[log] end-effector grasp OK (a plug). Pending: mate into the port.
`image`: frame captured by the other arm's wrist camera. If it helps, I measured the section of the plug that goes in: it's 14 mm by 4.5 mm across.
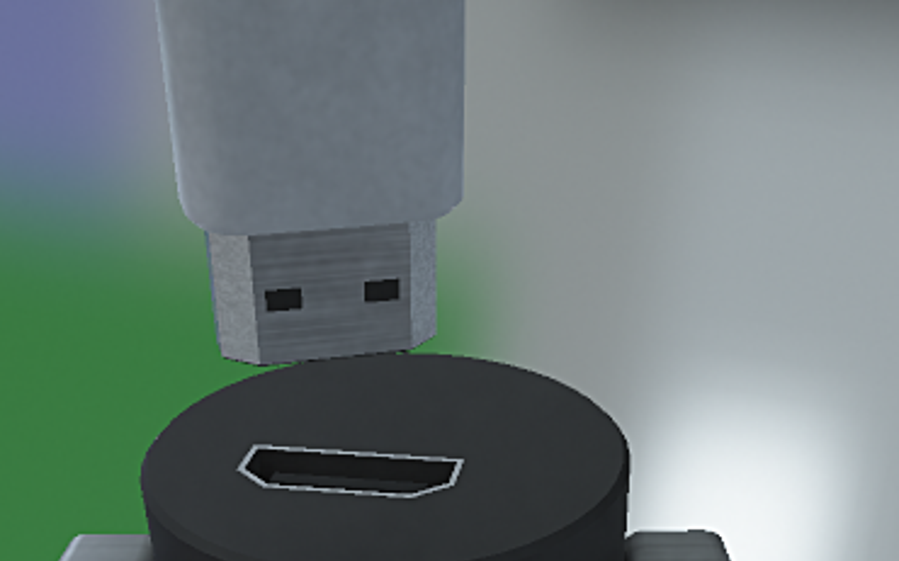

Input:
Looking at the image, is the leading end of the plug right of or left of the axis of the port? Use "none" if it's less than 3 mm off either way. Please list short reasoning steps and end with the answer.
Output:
Tip at (329, 346), port at (347, 472)
Gap along the axis ≈ 9.9 mm
Pushed straight in, it lands at (341, 483)
Its miss has a component of 7.0 px left
Scale that way ≈ 14.37 px/mm
Offset = 7.0 / 14.37 = 0.5 mm
Answer: none
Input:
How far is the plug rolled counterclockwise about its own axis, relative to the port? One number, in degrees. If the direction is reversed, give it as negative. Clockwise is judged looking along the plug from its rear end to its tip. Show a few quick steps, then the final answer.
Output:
Across its tip, its midline runs from (221, 357) to (434, 335)
Matched to the port, that would run from (225, 336) to (435, 355)
So it's rolled about 26° counterclockwise
Answer: 26
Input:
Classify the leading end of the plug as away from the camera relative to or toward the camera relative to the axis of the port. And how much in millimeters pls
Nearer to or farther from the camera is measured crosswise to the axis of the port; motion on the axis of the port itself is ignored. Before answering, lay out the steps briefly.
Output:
Tip at (329, 346), port at (347, 472)
Gap along the axis ≈ 9.9 mm
Pushed straight in, it lands at (341, 483)
Its miss has a component of 11.1 px toward the camera
Scale that way ≈ 6.71 px/mm
Offset = 11.1 / 6.71 = 1.7 mm
Answer: 1.7 mm toward
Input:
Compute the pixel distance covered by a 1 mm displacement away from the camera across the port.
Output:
6.6
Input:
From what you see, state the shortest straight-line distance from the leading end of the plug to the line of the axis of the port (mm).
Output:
1.7
